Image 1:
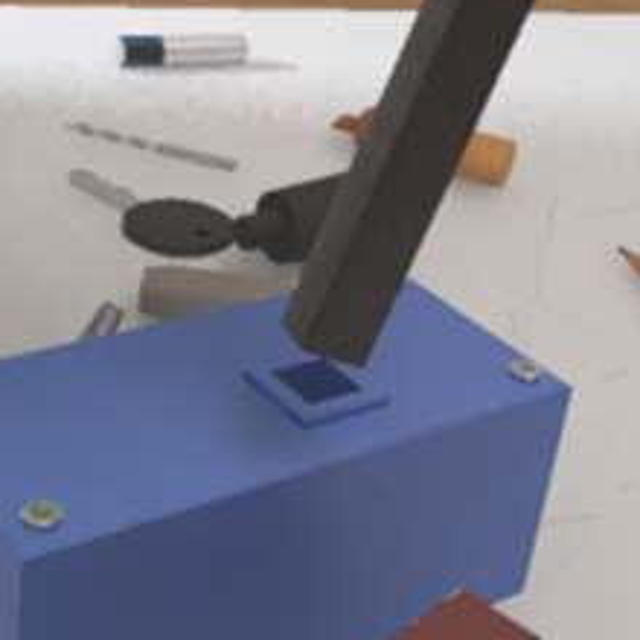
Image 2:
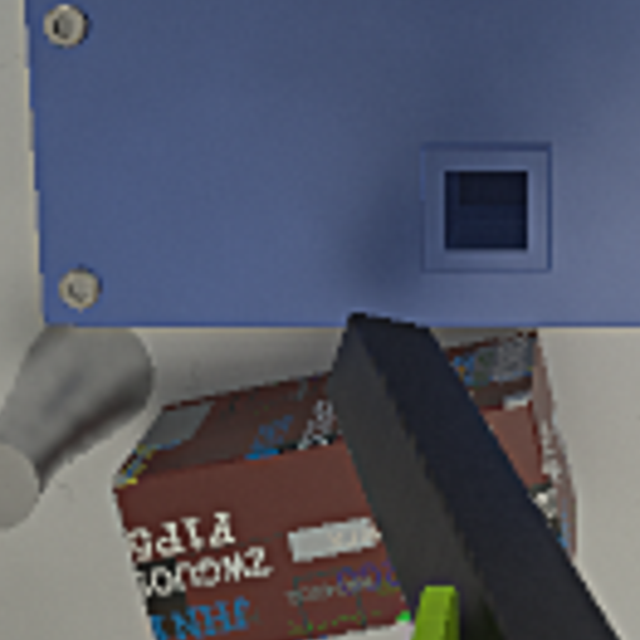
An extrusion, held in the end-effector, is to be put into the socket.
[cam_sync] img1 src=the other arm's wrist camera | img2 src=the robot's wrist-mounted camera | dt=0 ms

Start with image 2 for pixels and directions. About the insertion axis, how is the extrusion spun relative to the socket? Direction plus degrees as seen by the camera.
CW 19°
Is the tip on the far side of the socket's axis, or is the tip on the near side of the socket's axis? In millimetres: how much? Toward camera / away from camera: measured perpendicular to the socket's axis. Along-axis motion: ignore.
far side, 16 mm
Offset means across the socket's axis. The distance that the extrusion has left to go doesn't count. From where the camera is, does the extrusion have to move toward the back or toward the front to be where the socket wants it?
front
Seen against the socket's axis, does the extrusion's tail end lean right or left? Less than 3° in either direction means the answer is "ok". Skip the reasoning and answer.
right
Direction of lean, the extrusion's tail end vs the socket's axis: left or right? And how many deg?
right, 19°
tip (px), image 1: (321, 344)
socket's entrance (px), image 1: (316, 380)
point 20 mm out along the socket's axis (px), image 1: (334, 262)
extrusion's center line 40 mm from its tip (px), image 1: (446, 70)
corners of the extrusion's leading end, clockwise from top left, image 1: (278, 320), (340, 338), (365, 370), (301, 351)
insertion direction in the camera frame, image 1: [-0.11, 0.89, 0.45]
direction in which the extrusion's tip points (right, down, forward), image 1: [-0.39, 0.89, 0.26]
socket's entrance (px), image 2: (485, 211)
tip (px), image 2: (378, 359)
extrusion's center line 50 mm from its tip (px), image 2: (497, 604)
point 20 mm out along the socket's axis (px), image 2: (471, 264)
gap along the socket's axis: 16 mm
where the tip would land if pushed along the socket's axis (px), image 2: (397, 310)
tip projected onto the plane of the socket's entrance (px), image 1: (307, 441)
